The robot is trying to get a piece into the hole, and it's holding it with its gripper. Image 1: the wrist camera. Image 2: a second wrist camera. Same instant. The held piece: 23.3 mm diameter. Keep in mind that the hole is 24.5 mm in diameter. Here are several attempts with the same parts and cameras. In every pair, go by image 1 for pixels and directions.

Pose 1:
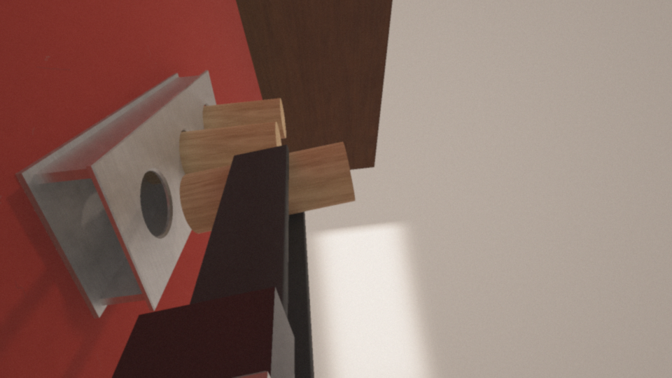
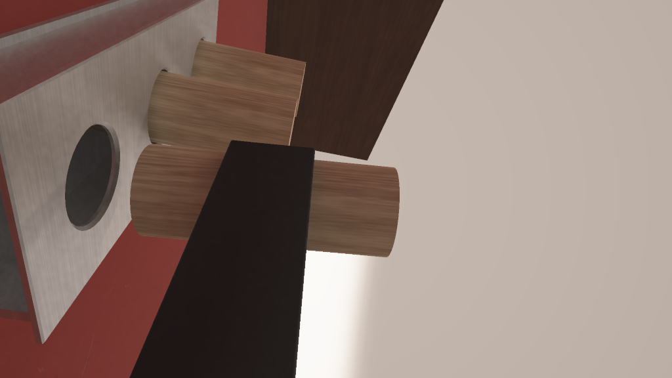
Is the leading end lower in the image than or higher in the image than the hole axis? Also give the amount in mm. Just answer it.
1.8 mm lower
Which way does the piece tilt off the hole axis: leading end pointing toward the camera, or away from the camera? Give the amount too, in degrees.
2.4° away
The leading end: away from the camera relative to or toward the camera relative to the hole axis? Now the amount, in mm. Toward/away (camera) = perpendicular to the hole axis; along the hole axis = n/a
5.8 mm away

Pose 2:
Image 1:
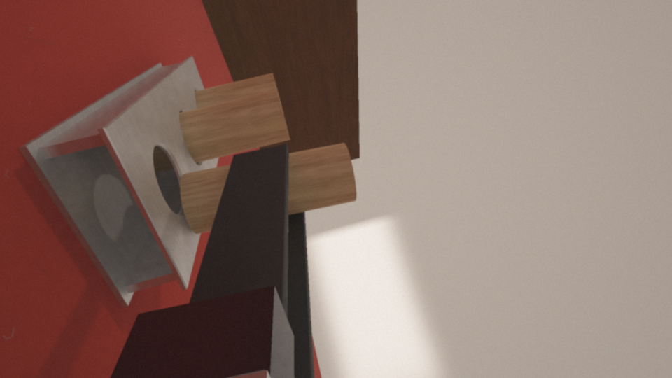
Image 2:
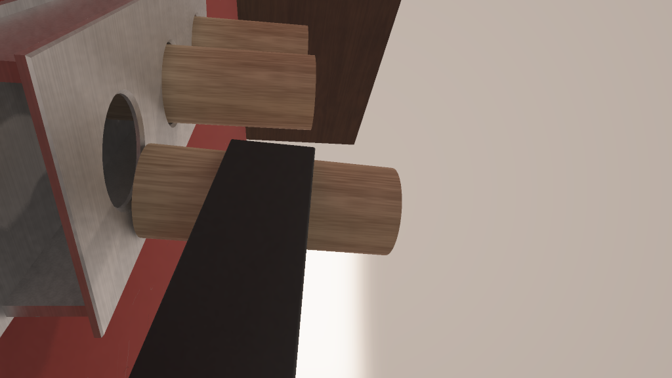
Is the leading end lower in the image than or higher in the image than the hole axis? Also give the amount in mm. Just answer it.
10.3 mm lower
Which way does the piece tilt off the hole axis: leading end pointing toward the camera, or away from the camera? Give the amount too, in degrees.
0.6° toward
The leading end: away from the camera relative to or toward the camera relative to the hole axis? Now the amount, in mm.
11.4 mm away

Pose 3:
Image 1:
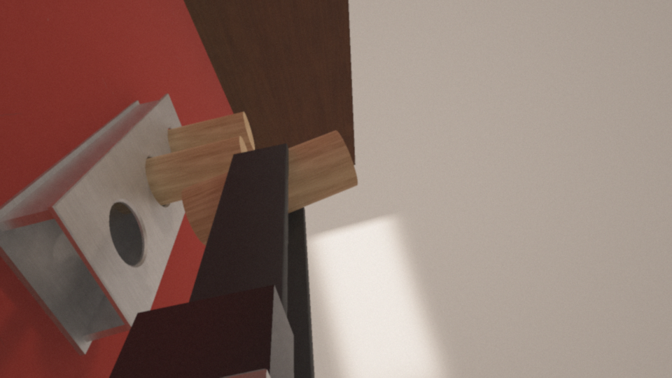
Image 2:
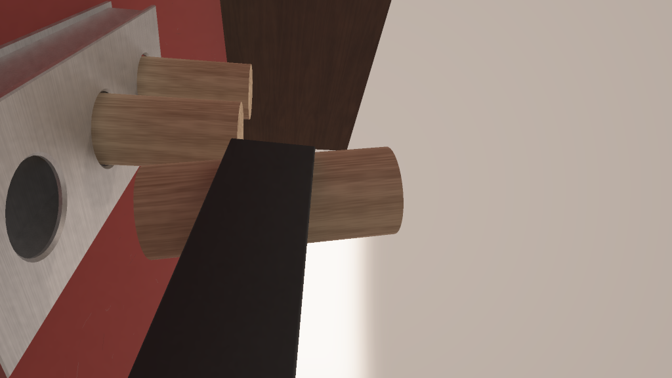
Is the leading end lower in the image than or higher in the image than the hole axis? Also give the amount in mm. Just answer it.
0.5 mm lower
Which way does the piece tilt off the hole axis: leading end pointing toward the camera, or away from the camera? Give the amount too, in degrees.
1.9° toward
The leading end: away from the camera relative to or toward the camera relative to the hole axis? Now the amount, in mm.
0.3 mm away

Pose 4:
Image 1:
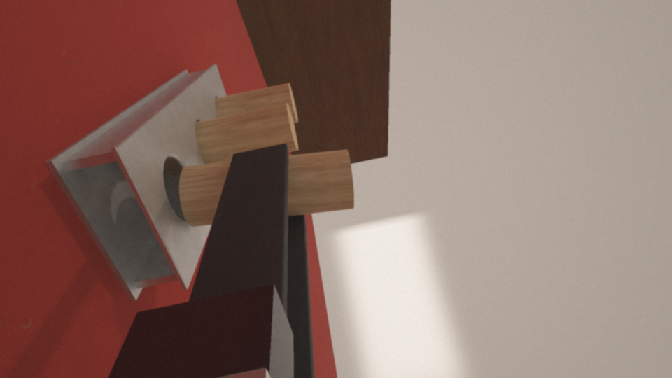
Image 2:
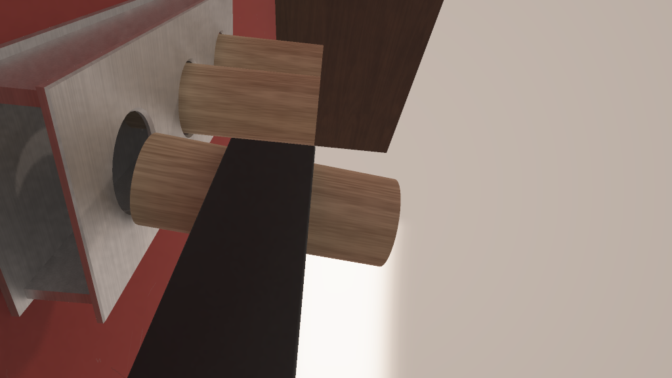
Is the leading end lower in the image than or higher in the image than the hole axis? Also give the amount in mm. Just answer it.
4.1 mm lower
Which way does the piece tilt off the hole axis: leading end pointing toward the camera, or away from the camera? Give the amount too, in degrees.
2.7° toward
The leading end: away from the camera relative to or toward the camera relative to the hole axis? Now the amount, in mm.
0.9 mm away

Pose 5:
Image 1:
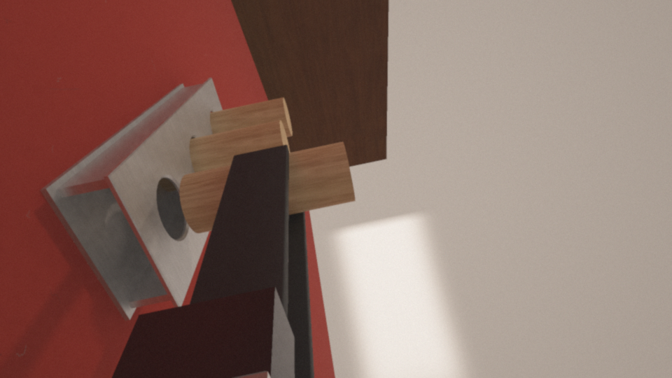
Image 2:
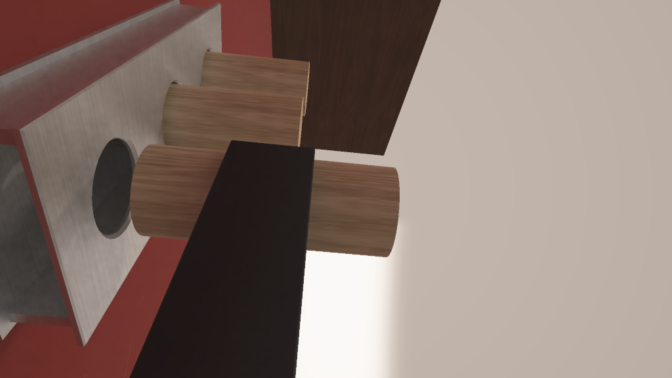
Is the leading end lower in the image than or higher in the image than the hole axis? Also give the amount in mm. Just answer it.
0.0 mm
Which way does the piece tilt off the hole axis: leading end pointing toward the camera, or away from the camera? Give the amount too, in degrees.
0.0°
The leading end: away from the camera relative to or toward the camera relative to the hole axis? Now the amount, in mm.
0.0 mm
